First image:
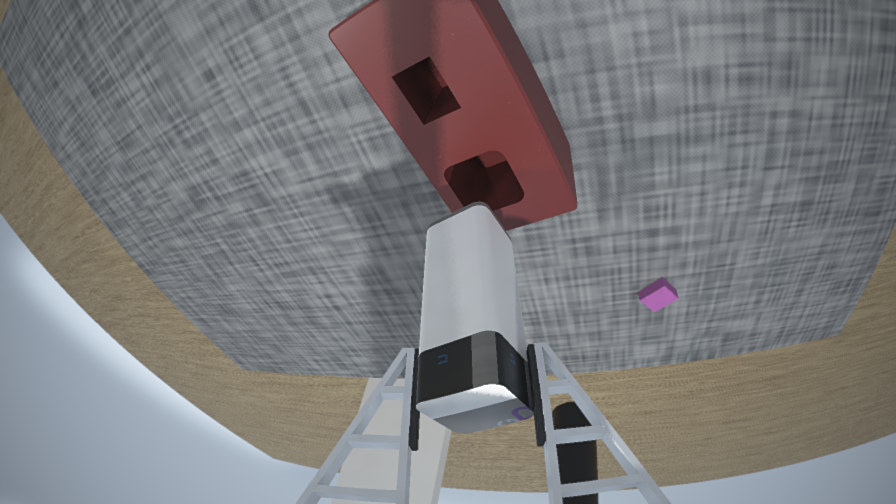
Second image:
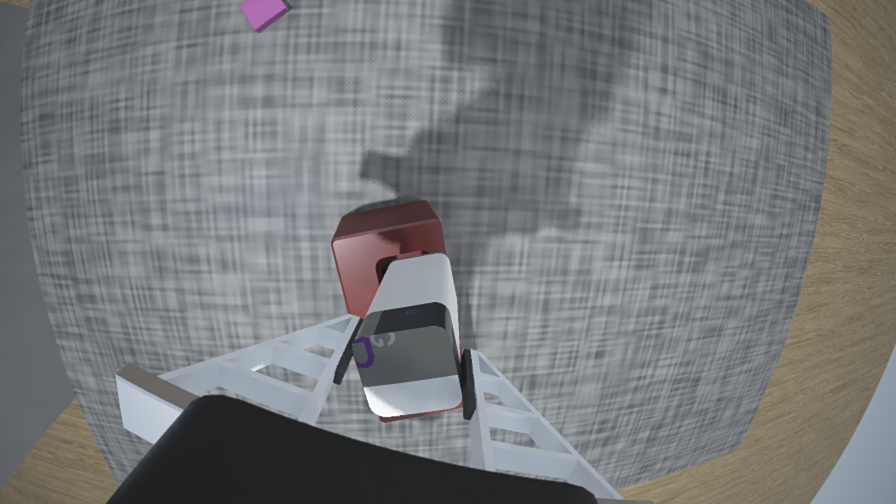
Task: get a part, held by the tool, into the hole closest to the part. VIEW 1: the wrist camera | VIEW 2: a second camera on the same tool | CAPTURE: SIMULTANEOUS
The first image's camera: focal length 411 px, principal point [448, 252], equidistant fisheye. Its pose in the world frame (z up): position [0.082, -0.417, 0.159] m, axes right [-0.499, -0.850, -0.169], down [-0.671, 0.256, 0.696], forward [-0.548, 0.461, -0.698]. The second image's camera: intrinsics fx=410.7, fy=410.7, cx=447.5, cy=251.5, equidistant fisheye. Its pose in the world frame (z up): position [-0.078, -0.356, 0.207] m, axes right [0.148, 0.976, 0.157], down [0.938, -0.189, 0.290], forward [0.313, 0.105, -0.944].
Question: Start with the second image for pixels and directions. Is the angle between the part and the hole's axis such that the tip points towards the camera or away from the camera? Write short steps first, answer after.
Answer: Tip at [423, 284]
50 mm back along its center line: [414, 334]
If it were straight, that would be at [438, 338]
The difference has a component of 8.6 px towards the camera
At about 2.6 px/mm, that's 8.6 / 2.6 = 3.3 mm
Its tail end leans asin(3.3 / 50) = 4° that way, so its tip points away from the camera
Answer: away
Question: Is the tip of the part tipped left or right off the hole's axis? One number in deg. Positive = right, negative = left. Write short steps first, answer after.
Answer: Tip at [423, 284]
50 mm back along its center line: [414, 334]
If it were straight, that would be at [438, 338]
The difference has a component of 22.1 px left
At about 3.0 px/mm, that's 22.1 / 3.0 = 7.4 mm
Its tail end leans asin(7.4 / 50) = 9° that way, so its tip points right
Answer: 9
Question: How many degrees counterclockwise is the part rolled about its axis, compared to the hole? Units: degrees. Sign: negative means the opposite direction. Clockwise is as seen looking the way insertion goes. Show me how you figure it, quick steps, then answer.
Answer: Across its tip, its midline runs from [393, 289] to [453, 279]
Matched to the hole, that would run from [393, 288] to [453, 280]
So it's rolled about 2° counterclockwise
Answer: 2
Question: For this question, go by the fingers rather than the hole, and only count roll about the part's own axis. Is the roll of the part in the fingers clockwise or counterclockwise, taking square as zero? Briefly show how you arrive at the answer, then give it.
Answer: Across its tip, its midline runs from [393, 289] to [453, 279]
Square in the fingers, that would run from [393, 275] to [452, 293]
So it's rolled about 28° counterclockwise
Answer: counterclockwise
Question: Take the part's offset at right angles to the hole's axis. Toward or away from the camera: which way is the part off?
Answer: Toward the camera
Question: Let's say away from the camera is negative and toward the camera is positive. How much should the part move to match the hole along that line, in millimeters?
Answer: -5.7 mm
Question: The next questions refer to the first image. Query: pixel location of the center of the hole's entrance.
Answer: [484, 184]
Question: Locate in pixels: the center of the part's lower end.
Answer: [469, 235]
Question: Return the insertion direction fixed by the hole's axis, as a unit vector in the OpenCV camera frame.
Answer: [0.17, -0.70, 0.70]
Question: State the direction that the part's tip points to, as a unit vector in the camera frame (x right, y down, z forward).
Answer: [0.01, -0.69, 0.72]
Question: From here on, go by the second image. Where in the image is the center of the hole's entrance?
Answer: [407, 280]
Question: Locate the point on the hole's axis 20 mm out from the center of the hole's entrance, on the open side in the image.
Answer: [409, 296]
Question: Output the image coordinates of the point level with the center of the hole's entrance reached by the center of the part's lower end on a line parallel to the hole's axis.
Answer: [418, 267]
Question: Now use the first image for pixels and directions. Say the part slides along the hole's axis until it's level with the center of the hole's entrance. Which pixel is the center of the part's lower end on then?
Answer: [476, 199]
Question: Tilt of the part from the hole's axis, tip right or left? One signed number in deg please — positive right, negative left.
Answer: -9
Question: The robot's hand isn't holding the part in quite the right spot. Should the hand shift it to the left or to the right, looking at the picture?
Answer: It should shift it to the right.
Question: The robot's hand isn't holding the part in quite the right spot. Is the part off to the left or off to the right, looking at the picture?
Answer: It's off to the left.
